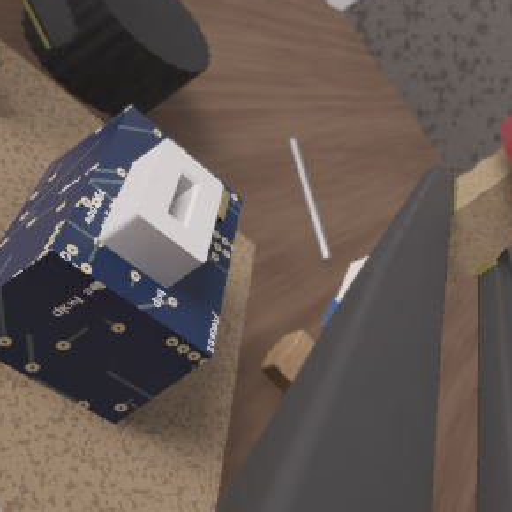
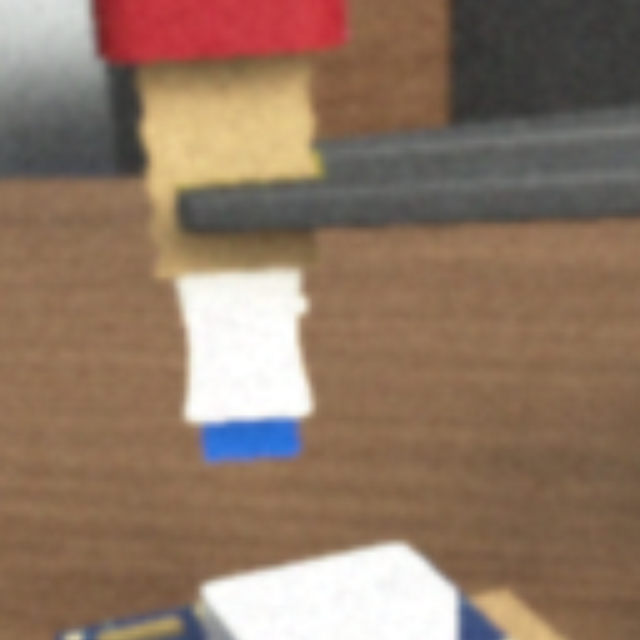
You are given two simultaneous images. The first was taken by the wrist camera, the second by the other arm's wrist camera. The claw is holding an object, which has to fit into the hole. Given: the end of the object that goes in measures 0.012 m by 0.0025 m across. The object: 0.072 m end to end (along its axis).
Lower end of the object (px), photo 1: [331, 316]
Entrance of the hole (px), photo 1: [184, 197]
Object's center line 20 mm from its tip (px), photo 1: [411, 260]
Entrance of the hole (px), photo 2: [326, 590]
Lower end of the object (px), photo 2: [252, 454]
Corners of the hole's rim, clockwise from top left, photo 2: [265, 596], [375, 572], [387, 584], [276, 609]
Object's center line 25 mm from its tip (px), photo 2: [238, 260]
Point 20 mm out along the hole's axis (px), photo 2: [316, 415]
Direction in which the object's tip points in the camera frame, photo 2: [0.06, 0.87, 0.49]
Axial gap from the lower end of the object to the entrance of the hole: 2.2 mm
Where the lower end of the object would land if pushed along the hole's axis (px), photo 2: [253, 470]
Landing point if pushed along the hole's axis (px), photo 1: [322, 322]
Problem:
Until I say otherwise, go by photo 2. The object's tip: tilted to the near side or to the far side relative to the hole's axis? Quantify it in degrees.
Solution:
0 deg
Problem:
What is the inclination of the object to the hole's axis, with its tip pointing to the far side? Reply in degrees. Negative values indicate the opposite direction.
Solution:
0
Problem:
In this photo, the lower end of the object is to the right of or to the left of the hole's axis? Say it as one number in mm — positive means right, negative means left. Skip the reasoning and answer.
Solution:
-7.6
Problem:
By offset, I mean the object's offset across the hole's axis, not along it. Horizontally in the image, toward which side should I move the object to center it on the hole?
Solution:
The right.
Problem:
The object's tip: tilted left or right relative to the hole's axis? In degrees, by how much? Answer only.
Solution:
0 deg
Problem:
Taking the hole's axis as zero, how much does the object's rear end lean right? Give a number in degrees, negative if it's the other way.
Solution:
0
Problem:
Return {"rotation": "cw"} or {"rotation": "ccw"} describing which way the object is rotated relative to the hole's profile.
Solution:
{"rotation": "cw"}
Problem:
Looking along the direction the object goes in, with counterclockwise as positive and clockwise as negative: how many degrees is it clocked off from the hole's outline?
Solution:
-18°
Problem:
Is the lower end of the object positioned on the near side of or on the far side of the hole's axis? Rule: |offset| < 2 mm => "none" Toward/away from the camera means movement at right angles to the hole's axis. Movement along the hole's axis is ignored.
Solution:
Far side
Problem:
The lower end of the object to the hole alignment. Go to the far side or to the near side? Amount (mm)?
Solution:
36.5 mm to the near side
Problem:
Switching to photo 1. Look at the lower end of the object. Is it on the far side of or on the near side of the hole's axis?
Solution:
Far side
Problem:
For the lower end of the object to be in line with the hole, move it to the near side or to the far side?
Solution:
Near side
